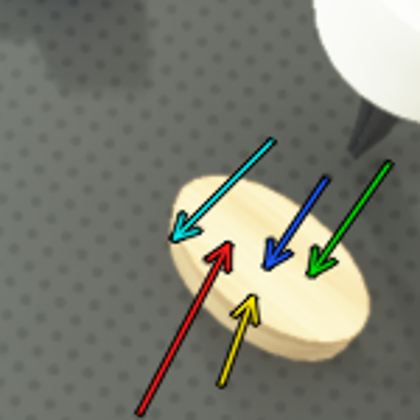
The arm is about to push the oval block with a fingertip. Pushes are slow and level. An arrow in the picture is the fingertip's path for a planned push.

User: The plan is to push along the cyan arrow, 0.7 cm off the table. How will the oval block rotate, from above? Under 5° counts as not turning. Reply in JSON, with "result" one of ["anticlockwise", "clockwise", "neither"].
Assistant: {"result": "anticlockwise"}
